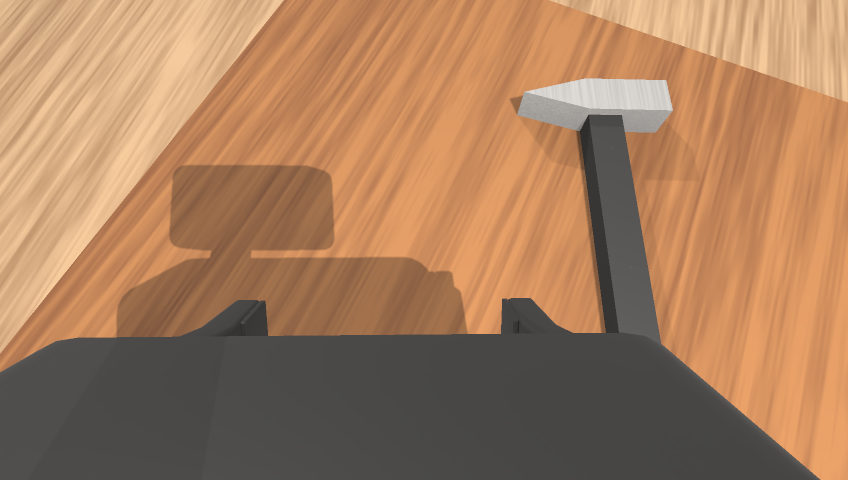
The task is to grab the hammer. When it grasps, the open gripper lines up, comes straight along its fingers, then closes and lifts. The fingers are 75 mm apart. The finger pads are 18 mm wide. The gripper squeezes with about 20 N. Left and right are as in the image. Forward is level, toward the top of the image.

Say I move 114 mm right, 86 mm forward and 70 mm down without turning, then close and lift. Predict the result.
It's held firmly, and lifts cleanly.
